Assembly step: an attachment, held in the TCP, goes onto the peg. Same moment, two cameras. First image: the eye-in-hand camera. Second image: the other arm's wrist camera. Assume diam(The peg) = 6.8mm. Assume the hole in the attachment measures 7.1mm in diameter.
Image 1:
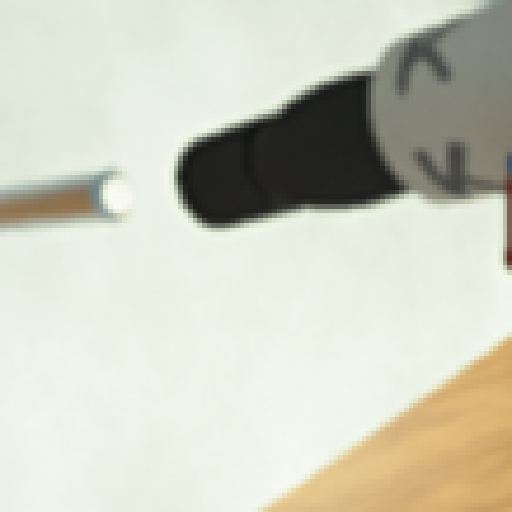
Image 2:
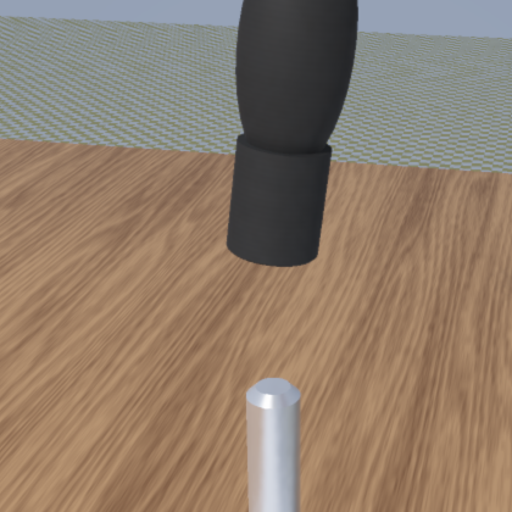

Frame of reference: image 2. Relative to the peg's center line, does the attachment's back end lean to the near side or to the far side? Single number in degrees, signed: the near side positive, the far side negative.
-2
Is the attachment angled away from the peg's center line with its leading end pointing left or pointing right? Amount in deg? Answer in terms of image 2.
left, 7 degrees
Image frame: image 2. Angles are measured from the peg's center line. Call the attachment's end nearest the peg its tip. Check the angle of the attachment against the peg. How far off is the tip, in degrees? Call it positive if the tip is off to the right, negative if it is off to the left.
-7°
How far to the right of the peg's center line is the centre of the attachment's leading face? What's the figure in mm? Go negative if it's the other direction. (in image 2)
0
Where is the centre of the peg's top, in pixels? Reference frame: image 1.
[118, 194]
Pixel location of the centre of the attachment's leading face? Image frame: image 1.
[212, 183]
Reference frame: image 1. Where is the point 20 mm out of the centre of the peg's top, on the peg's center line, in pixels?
[222, 182]
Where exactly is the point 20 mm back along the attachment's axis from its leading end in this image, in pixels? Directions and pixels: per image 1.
[328, 149]
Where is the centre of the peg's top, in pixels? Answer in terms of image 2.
[273, 386]
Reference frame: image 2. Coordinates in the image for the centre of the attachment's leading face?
[272, 250]
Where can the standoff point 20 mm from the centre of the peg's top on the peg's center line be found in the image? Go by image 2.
[271, 236]
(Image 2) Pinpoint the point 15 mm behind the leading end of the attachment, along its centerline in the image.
[286, 126]
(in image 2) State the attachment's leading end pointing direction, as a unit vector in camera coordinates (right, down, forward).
[-0.13, 0.92, 0.36]
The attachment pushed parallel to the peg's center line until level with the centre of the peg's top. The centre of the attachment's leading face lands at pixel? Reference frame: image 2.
[273, 386]
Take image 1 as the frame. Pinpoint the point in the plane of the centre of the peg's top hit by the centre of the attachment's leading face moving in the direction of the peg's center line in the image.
[118, 194]
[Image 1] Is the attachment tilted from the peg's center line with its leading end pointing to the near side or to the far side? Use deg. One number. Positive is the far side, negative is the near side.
4
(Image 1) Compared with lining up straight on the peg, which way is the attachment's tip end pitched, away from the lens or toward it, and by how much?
Away from the lens, 4°
